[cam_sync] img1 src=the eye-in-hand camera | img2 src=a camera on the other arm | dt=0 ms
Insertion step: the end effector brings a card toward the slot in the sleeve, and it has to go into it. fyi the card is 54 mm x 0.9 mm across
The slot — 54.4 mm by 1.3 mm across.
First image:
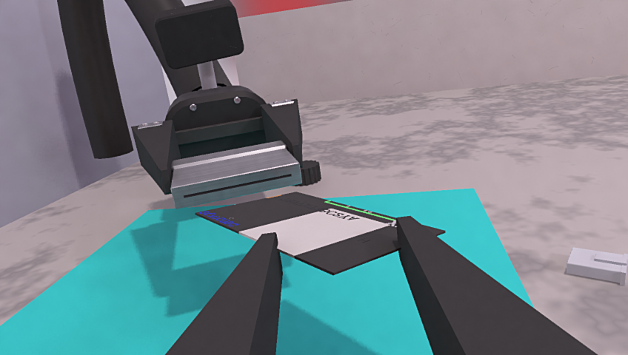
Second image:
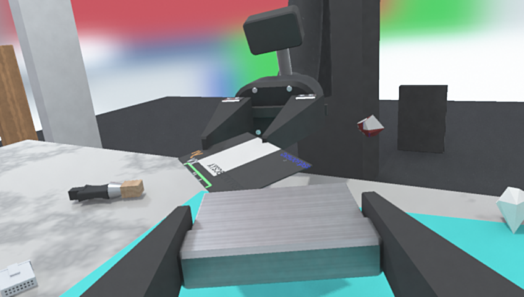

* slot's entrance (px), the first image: (238, 185)
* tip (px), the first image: (249, 202)
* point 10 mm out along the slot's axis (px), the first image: (240, 191)
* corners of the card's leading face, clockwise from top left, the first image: (197, 212), (293, 192), (293, 193), (198, 214)
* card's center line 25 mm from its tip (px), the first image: (281, 212)
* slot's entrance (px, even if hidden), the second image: (275, 199)
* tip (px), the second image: (269, 184)
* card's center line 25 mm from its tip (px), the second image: (249, 170)
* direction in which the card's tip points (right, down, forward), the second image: [0.44, 0.24, -0.86]
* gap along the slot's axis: 22 mm
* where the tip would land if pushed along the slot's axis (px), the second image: (270, 203)
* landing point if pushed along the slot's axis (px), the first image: (244, 188)

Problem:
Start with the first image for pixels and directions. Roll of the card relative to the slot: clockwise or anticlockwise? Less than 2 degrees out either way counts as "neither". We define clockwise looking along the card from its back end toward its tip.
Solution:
clockwise

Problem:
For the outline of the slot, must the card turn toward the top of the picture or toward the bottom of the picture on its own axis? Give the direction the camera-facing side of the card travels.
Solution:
down

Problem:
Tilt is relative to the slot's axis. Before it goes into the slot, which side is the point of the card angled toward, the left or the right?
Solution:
It's angled toward the left.

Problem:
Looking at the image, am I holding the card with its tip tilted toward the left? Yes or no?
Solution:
Yes

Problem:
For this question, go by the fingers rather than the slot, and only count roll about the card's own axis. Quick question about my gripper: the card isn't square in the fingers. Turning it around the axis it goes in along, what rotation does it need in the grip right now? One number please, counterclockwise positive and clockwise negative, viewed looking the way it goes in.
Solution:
8°

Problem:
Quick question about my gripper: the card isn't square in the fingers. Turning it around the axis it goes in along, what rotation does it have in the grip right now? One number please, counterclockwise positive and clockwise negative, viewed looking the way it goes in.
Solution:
-8°

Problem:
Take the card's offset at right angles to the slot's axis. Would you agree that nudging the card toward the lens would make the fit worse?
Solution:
No

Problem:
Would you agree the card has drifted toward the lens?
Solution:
No
